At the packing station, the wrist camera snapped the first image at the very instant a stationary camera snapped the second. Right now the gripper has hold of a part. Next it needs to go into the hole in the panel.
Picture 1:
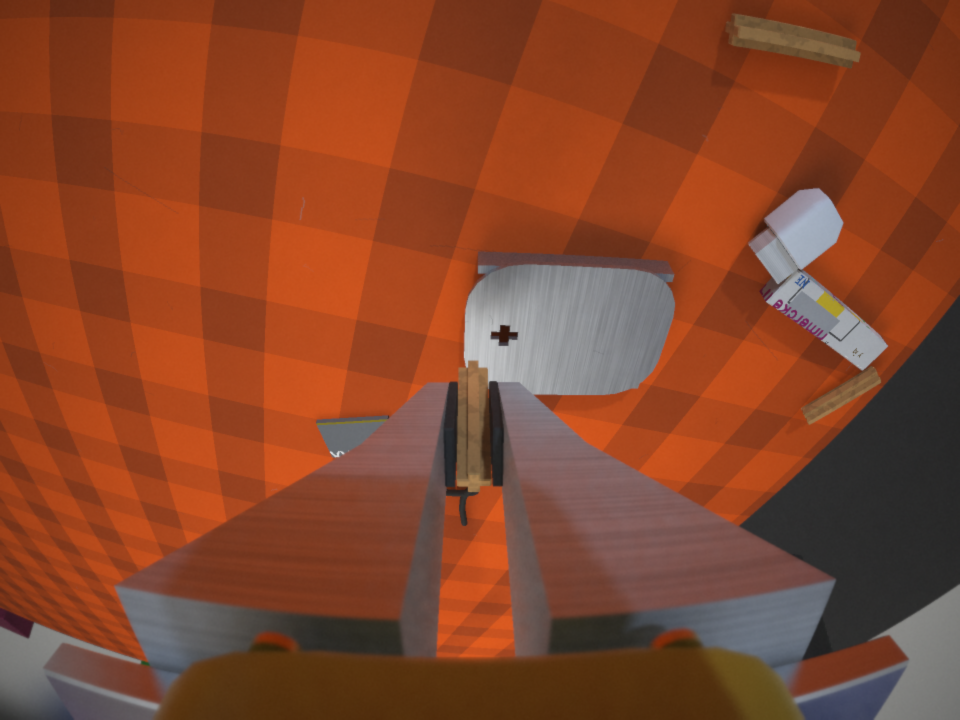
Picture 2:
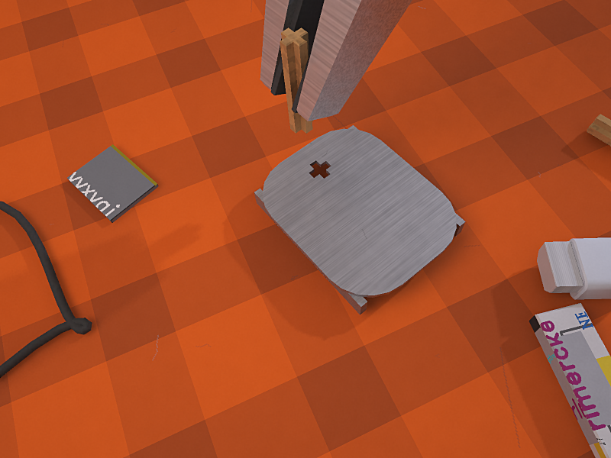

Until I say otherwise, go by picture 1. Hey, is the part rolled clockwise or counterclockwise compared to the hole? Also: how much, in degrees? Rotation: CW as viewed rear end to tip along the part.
Counterclockwise, 2 deg

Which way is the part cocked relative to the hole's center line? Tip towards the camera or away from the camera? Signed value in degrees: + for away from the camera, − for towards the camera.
0
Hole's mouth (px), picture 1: (504, 335)
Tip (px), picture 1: (473, 370)
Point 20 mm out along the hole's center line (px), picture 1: (507, 378)
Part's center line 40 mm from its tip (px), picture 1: (474, 480)
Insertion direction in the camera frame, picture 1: [-0.02, -0.69, 0.73]
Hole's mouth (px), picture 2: (320, 169)
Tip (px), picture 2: (302, 125)
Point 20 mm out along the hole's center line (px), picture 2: (318, 136)
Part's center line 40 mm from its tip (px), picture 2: (294, 38)
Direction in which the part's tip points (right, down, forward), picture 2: [0.06, 0.49, 0.87]
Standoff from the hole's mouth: 16.8 mm
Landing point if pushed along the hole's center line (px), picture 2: (304, 153)
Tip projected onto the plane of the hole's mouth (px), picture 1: (472, 334)
